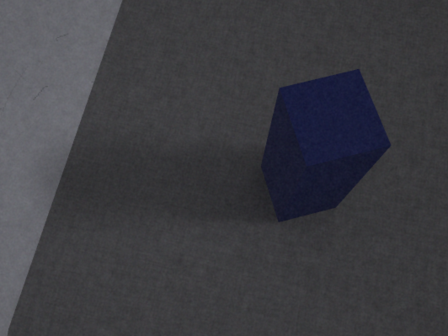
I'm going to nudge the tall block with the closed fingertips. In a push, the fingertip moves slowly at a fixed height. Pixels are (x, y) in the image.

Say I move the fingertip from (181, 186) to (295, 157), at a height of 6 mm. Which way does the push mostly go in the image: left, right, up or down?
right

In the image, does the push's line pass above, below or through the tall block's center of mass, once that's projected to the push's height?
Above it

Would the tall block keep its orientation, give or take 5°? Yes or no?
No
